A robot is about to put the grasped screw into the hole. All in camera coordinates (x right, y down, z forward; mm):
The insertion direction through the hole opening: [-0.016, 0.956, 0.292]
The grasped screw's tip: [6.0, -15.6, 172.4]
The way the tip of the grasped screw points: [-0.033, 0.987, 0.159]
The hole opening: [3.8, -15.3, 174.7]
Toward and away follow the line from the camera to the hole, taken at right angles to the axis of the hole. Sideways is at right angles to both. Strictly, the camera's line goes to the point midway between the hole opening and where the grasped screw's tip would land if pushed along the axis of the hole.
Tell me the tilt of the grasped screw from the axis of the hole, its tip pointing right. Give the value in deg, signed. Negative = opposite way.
-1
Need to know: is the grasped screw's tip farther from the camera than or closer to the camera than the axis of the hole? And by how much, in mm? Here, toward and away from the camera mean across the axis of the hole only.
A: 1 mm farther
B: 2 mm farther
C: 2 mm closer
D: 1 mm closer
C
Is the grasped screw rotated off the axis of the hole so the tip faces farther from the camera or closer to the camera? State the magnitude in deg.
closer, 8 deg
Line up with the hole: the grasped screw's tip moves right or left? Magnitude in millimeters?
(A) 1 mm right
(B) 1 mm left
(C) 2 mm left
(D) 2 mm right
C
